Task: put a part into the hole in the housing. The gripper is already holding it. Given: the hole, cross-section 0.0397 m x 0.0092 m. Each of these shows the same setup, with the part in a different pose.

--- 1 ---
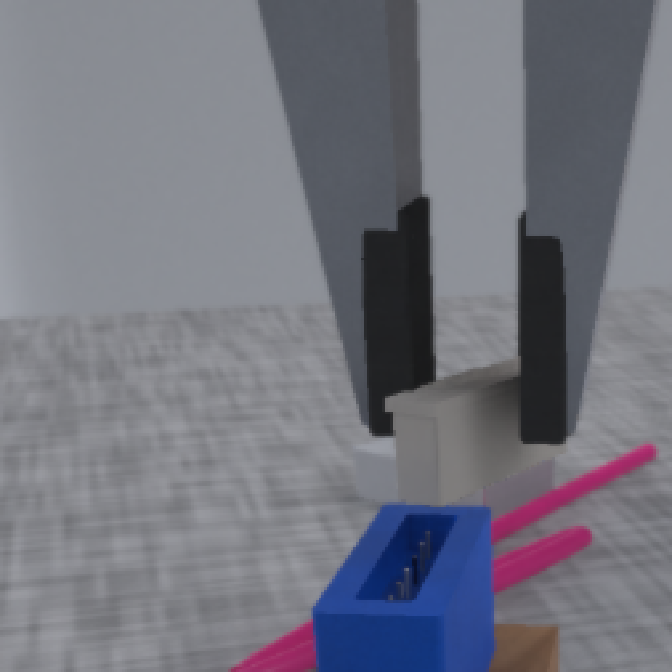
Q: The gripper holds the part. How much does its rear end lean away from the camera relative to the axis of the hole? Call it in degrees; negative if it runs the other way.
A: 2
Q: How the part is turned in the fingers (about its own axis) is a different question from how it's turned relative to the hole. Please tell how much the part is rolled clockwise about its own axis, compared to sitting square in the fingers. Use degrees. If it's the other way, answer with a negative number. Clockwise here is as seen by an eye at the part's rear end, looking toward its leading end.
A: 25
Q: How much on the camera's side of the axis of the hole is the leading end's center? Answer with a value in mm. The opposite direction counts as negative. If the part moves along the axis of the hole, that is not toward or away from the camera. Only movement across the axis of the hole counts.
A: -8
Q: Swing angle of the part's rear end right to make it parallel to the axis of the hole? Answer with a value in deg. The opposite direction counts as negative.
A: 1
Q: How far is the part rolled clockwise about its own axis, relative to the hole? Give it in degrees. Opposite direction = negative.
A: 25
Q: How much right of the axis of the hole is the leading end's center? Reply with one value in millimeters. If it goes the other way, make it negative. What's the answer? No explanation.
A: 13
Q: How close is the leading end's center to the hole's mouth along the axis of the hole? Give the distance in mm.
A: 11 mm

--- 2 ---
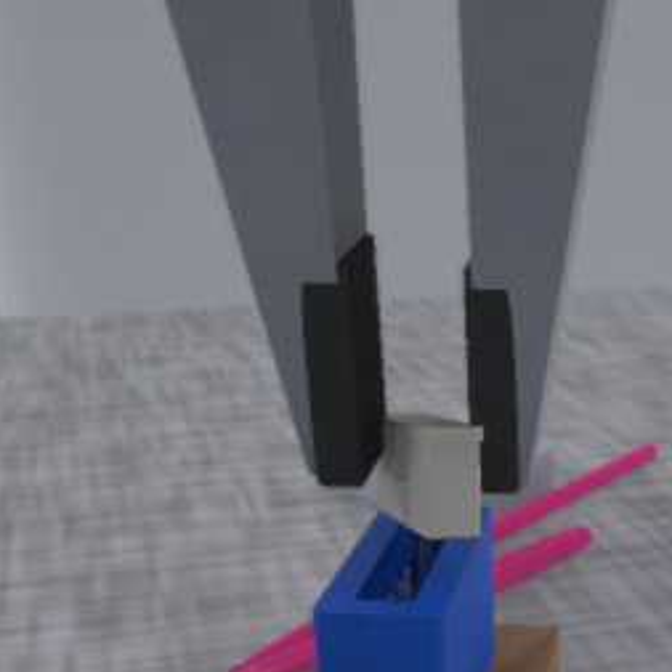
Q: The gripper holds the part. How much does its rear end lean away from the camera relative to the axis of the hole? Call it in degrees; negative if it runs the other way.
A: 12
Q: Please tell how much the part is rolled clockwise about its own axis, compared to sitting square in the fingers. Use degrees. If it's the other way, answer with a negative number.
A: -23
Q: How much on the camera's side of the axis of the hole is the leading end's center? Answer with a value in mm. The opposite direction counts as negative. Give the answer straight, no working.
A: 0
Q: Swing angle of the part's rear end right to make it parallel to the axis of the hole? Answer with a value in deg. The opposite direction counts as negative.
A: -1
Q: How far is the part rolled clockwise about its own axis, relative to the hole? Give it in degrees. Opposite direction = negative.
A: -24
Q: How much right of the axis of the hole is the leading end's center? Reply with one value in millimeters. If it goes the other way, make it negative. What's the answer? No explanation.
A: 3
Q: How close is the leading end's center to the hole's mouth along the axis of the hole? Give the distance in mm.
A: 5 mm

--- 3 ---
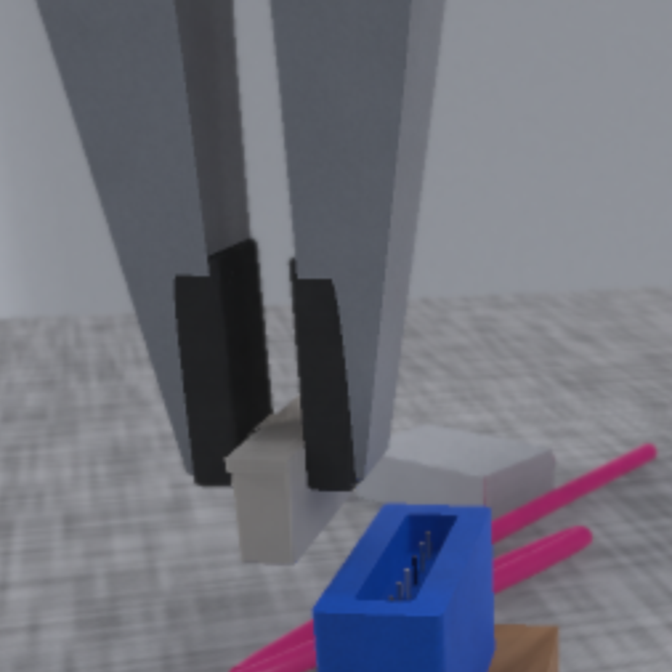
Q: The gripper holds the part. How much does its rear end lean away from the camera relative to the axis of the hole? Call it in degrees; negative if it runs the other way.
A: 0
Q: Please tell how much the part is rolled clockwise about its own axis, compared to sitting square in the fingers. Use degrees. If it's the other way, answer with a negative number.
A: 0
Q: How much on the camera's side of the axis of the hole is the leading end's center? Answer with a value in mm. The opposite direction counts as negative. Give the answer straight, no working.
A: -5
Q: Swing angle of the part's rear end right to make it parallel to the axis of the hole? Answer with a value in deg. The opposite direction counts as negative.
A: 0
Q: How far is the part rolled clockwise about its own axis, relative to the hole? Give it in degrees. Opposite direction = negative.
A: 0
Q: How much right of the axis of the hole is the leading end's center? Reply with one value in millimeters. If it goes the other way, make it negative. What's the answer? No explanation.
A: -16
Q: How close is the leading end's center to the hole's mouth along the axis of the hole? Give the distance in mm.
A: 5 mm

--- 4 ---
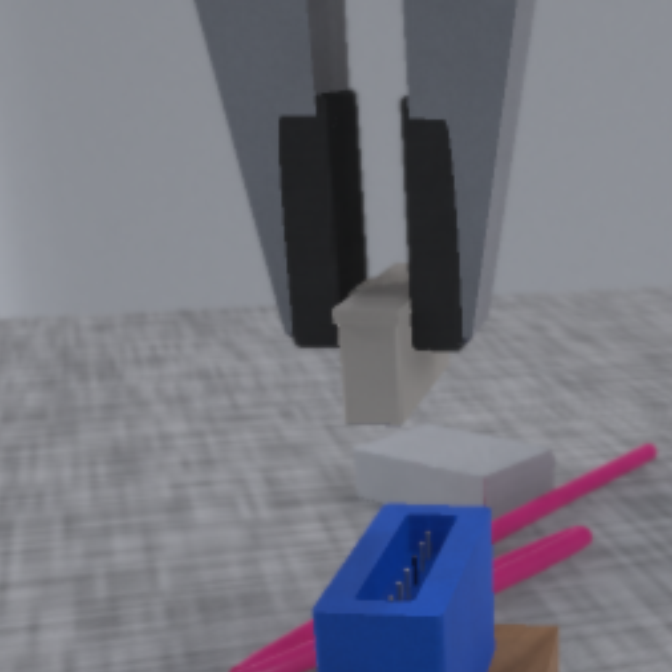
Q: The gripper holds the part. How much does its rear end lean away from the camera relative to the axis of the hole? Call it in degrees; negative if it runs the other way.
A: 0
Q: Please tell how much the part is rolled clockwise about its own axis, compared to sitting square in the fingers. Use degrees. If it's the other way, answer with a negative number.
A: 0
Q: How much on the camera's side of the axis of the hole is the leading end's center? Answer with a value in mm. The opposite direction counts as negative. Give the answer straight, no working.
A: 0
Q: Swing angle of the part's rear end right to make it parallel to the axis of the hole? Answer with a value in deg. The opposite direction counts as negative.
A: 0
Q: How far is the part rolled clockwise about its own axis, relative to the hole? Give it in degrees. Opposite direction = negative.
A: 0
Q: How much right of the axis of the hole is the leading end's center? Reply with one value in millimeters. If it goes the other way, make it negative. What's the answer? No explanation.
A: 0
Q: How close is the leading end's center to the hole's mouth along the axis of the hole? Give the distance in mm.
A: 27 mm

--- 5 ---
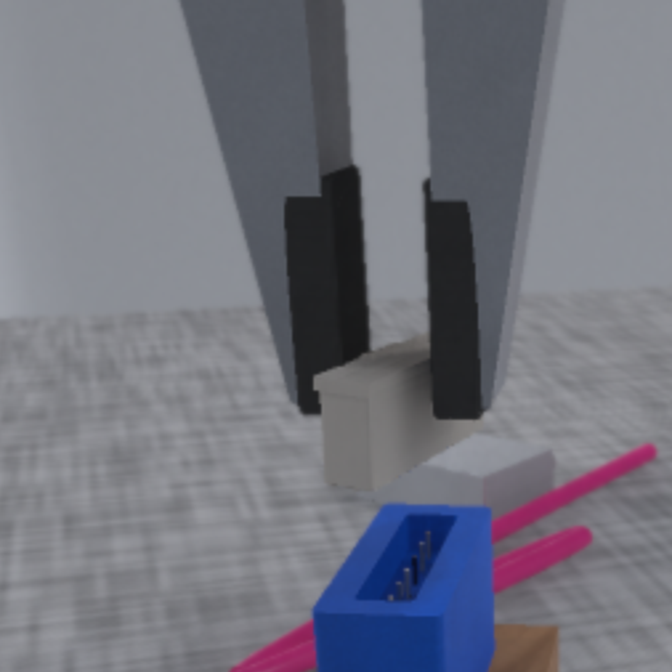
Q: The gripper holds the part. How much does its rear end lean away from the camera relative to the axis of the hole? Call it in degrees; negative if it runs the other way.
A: 0
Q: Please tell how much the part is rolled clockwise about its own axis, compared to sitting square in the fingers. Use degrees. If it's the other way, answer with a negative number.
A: 16
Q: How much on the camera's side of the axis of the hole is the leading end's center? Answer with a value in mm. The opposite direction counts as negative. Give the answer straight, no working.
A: -3
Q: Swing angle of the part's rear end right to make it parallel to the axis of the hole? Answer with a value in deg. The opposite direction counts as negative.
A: -2
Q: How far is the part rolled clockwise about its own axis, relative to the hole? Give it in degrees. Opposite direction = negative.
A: 16
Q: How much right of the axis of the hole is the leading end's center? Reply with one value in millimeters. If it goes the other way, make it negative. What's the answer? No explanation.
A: 1
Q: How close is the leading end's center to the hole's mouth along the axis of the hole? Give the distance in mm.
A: 16 mm

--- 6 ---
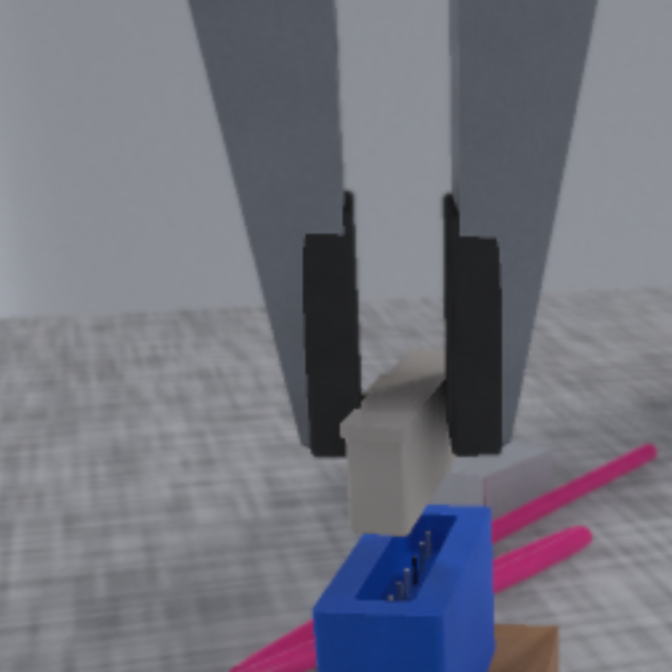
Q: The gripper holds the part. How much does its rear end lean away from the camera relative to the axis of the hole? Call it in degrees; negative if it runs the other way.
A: -3
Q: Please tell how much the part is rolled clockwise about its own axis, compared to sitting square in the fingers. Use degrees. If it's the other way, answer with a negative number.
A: 16
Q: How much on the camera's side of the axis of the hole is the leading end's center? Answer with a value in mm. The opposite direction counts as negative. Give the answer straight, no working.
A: 5
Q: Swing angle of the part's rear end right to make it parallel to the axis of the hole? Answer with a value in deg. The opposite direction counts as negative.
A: -1
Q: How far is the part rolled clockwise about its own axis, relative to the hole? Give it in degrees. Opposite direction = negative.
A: 3
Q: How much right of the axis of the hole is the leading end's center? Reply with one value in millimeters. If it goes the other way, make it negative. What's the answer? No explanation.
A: 1
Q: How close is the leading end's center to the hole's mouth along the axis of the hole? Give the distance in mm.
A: 13 mm
